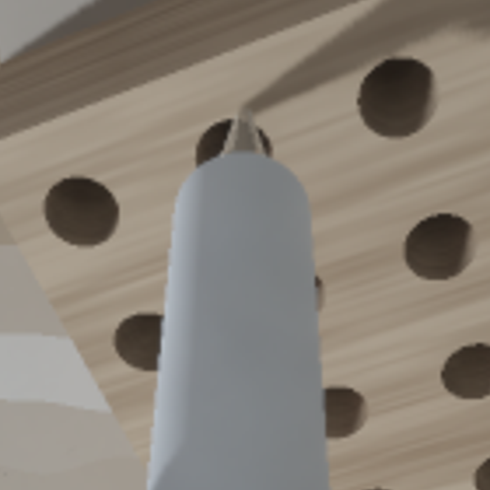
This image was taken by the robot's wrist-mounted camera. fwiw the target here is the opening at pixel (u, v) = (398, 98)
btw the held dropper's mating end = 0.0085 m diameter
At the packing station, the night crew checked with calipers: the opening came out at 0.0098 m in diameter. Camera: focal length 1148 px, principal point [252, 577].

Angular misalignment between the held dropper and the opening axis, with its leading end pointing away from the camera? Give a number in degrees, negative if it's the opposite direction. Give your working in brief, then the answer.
Leading end at [244, 112]
50 mm back along its center line: [240, 350]
If it were straight, that would be at [241, 348]
The difference has a component of 2.3 px away from the camera
At about 9.35 px/mm, that's 2.3 / 9.35 = 0.2 mm
Its back end leans asin(0.2 / 50) = 0° that way
=> 0

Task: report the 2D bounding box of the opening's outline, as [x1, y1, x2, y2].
[357, 57, 439, 138]

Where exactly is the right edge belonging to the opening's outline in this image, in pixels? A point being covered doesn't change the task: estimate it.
[439, 92]

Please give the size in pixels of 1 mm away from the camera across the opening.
8.2

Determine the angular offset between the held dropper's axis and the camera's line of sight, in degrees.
24°

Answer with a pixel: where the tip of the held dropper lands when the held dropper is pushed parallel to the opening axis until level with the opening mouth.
[244, 112]
